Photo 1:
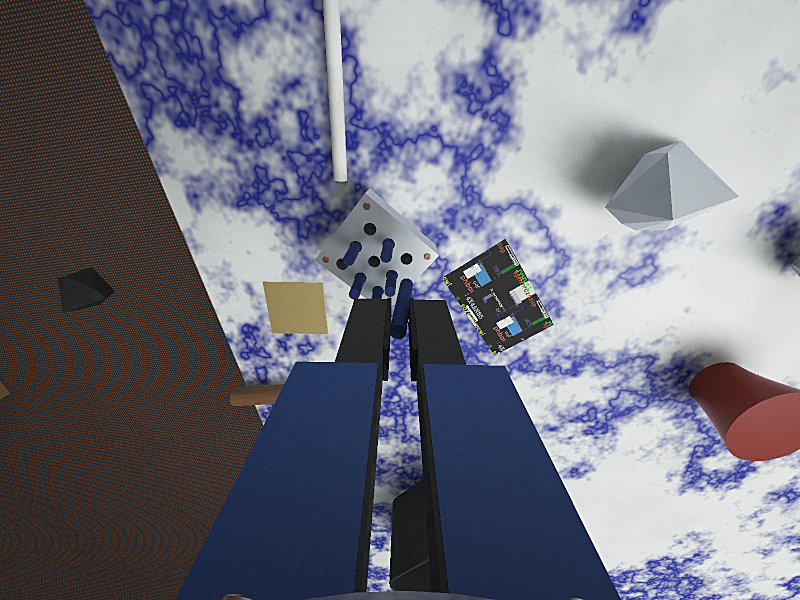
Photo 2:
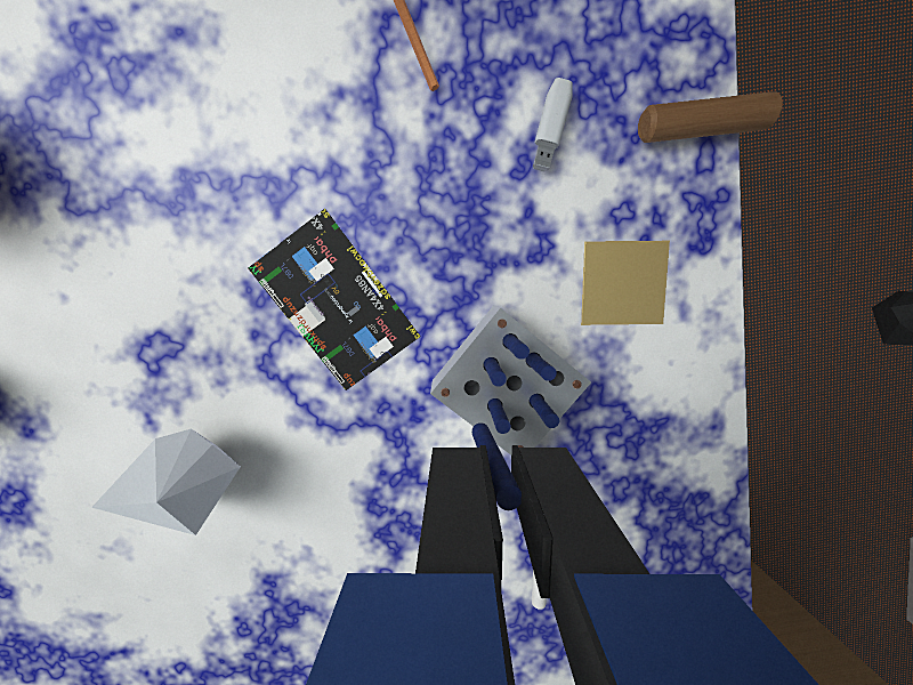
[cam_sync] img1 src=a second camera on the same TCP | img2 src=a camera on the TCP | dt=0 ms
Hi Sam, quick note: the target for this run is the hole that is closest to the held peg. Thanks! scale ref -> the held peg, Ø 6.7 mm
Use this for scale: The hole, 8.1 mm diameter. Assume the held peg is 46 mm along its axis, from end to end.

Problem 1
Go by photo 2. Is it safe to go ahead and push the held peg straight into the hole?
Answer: No. Swing the held peg's back end 4° to the left, pivoting on its tip. Shift the held peg 0.6 mm to the right and 2.3 mm nearer to the camera. Then guide it straight in.
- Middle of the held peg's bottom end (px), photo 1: (406, 284)
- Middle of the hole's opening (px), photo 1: (406, 258)
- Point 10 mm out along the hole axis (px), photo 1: (406, 263)
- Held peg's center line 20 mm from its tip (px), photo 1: (403, 301)
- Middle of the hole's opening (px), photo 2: (471, 387)
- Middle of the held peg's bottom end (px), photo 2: (480, 431)
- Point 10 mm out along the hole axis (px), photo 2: (473, 393)
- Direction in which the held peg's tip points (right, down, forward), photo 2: [-0.09, -0.12, 0.99]
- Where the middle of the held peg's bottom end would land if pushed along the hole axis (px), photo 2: (471, 392)
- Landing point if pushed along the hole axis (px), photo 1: (406, 255)
